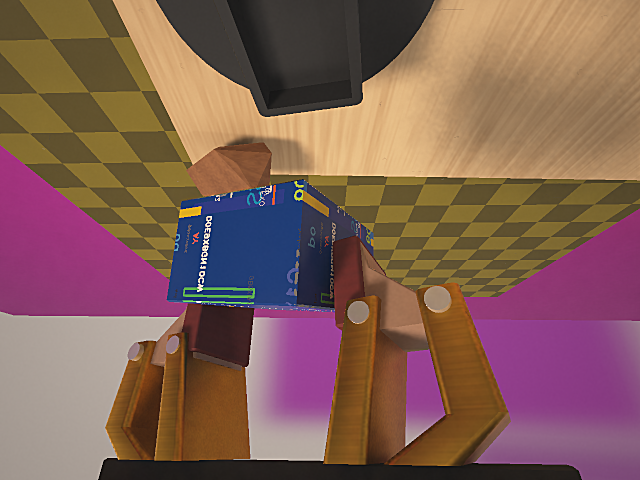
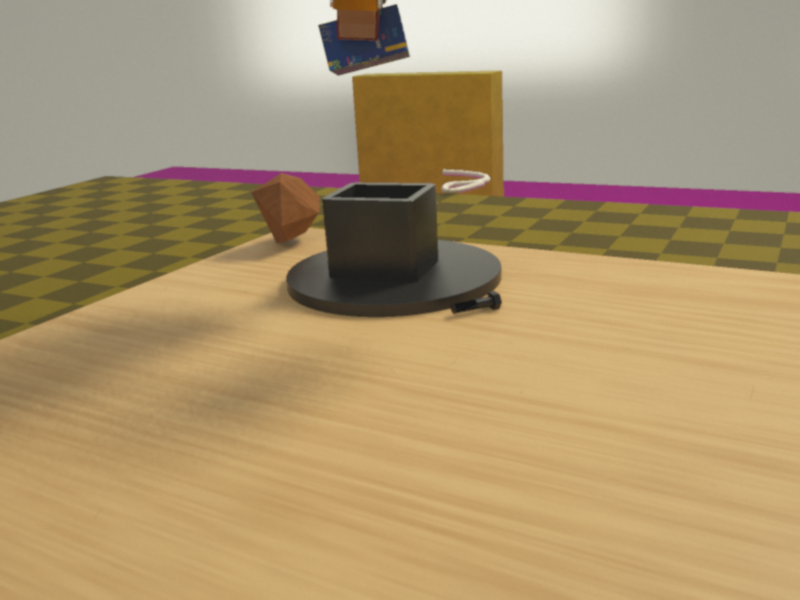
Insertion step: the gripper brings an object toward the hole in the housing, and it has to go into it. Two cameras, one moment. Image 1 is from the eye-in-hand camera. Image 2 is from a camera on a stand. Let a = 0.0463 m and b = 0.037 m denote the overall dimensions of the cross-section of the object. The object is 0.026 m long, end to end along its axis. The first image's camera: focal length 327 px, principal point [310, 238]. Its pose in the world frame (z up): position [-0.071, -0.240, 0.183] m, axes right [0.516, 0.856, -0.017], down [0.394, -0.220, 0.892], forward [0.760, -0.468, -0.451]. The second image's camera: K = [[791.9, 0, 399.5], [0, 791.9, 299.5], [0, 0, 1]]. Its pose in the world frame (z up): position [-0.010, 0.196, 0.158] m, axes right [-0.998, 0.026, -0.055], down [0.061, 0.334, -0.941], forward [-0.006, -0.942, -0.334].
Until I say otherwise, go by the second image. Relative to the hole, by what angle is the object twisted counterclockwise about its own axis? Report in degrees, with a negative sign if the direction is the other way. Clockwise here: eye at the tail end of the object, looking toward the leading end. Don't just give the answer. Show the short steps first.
Across its leading end, its midline runs from [334, 73] to [408, 54]
Matched to the hole, that would run from [337, 74] to [406, 53]
So it's rolled about 18° counterclockwise
=> 18

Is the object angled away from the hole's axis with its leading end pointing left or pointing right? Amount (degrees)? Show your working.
Leading end at [371, 64]
10 mm back along its center line: [367, 46]
If it were straight, that would be at [370, 46]
The difference has a component of 3.1 px left
At about 1.71 px/mm, that's 3.1 / 1.71 = 1.8 mm
Its tail end leans asin(1.8 / 10) = 10° that way, so its leading end points right
=> Right, 10 deg

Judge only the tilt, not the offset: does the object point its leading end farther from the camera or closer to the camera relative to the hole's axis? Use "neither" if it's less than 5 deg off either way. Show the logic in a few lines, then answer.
If it were straight, the object would be seen about 87° from end-on
It's seen about 96° from end-on
Its tail end leans 96 - 87 = 9° farther from the camera, so its leading end points closer to the camera
=> Closer
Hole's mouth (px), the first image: [297, 53]
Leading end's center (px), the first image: [288, 217]
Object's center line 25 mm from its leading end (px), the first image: [282, 303]
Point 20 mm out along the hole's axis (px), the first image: [295, 88]
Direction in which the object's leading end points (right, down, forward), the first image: [0.05, -0.97, 0.23]
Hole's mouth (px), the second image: [379, 191]
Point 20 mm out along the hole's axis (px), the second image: [377, 158]
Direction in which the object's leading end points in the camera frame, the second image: [0.24, 0.95, 0.19]
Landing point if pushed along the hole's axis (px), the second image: [379, 191]
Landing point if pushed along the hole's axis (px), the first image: [297, 54]
